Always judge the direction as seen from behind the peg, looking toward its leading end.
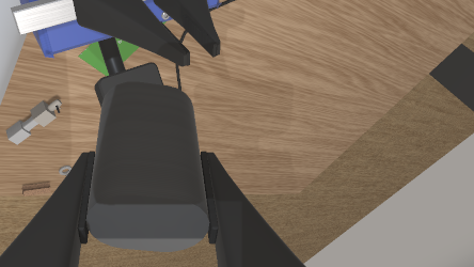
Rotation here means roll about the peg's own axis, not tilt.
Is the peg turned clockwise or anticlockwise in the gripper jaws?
Clockwise
